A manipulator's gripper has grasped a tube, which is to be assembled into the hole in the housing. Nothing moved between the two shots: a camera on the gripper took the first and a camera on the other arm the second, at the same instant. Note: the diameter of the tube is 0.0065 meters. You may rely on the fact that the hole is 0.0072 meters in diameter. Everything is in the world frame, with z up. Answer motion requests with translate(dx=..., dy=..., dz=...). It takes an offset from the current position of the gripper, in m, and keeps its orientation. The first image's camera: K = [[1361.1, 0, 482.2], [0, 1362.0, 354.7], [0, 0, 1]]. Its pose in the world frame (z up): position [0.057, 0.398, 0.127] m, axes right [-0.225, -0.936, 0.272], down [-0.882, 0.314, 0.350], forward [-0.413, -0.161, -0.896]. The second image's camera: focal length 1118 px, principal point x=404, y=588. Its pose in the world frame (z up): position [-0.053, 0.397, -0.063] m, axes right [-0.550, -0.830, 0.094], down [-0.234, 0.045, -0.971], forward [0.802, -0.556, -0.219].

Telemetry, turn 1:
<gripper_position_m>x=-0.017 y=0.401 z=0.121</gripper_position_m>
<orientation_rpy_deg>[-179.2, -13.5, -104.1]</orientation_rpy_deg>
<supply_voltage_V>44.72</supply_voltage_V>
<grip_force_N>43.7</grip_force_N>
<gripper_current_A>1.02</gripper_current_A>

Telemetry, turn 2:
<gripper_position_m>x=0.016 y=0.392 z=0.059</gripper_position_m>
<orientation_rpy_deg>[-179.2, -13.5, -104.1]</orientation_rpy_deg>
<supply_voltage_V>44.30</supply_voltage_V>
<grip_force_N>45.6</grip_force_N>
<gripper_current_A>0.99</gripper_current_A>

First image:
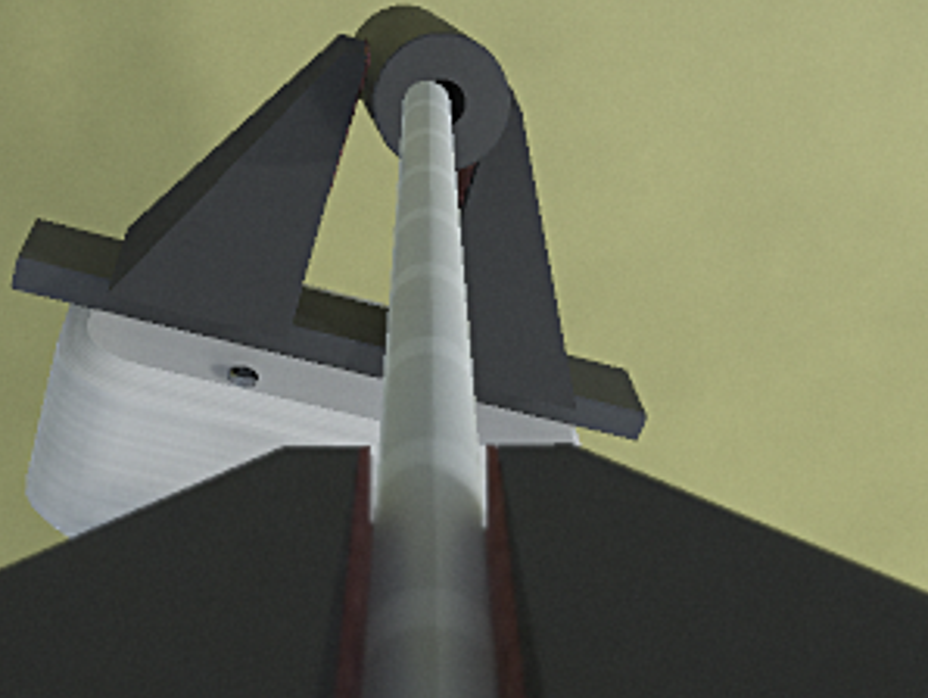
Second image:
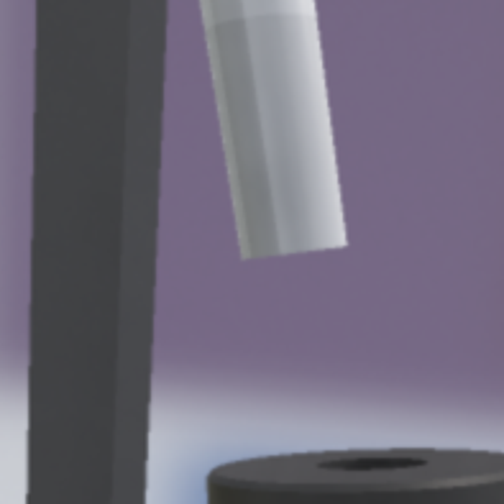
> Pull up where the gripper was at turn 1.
x=-0.017 y=0.401 z=0.121
